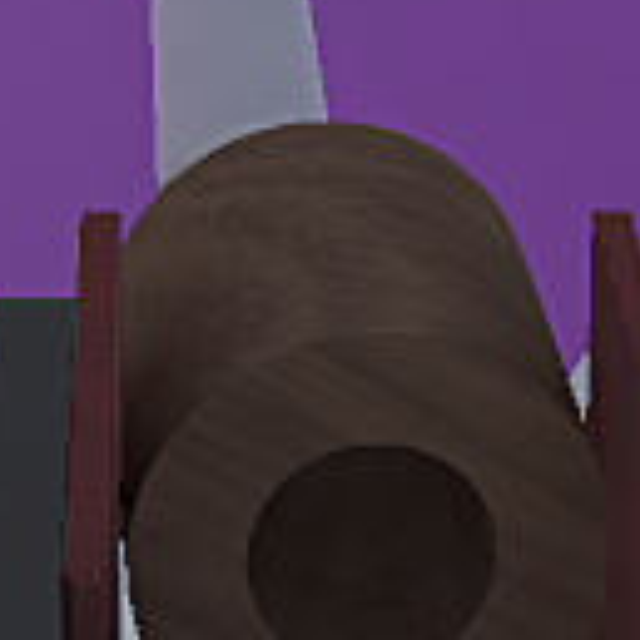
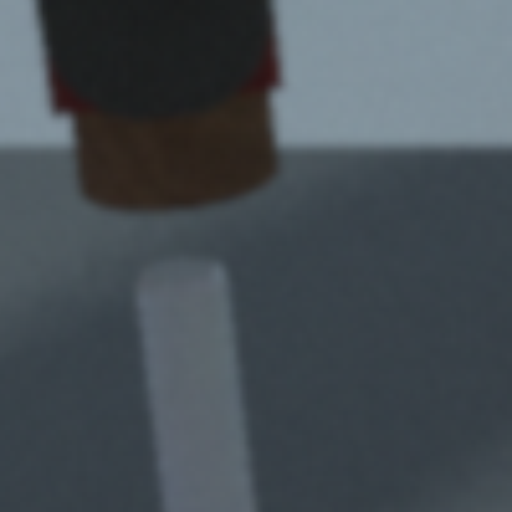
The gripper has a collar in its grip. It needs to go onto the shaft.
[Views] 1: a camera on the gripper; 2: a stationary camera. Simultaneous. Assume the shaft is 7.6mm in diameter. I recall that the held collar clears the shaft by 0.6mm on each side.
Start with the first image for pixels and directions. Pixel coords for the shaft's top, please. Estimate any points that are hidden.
[249, 215]
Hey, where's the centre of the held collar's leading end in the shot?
[317, 317]
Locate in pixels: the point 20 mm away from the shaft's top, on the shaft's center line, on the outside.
[274, 470]
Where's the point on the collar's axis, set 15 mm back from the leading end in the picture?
[364, 523]
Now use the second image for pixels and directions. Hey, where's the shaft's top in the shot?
[180, 270]
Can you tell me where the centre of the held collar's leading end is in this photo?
[180, 181]
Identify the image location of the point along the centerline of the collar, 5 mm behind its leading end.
[173, 125]
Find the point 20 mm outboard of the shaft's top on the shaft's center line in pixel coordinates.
[152, 48]
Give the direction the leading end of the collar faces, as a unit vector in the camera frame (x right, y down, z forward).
[0.10, 0.95, 0.28]
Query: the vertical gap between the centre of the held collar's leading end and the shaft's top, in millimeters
7.1 mm
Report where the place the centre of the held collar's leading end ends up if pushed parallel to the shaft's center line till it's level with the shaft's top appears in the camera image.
[189, 259]
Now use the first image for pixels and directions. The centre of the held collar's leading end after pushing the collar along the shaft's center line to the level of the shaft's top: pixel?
[306, 234]
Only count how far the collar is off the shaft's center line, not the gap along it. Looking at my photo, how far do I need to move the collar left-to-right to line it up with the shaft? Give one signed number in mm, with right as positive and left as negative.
-2.3 mm
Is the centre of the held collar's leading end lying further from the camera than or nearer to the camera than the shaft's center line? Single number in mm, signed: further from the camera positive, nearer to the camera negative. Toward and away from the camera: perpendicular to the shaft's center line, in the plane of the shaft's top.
1.2
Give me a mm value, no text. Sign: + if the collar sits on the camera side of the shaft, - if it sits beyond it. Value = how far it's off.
-1.2
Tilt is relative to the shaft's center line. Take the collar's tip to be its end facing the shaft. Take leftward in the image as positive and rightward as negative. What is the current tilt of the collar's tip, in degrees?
3°
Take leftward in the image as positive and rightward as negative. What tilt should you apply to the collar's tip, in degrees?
-3°
